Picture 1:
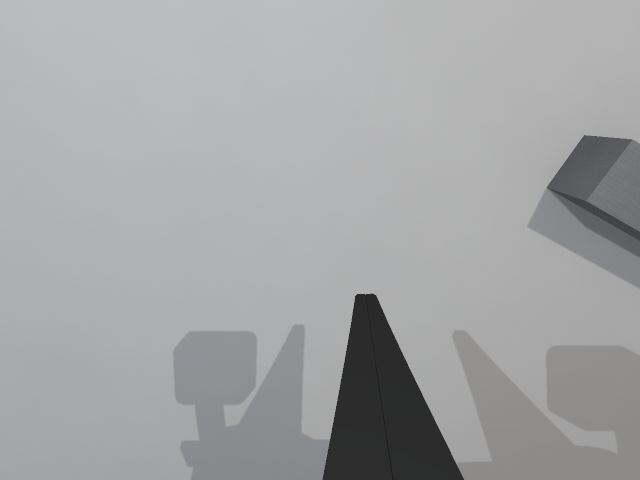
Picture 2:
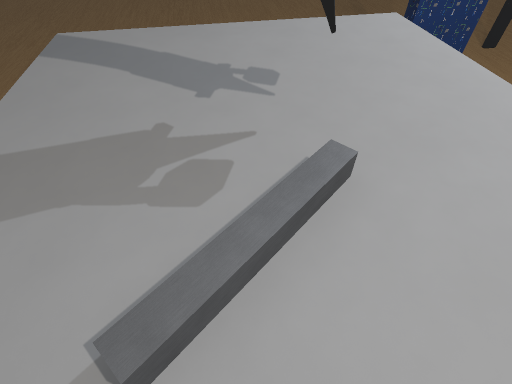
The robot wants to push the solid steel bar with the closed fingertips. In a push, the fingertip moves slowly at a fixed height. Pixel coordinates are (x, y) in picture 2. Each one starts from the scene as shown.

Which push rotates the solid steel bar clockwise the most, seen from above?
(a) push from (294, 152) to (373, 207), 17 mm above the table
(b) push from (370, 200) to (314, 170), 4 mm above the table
(a)
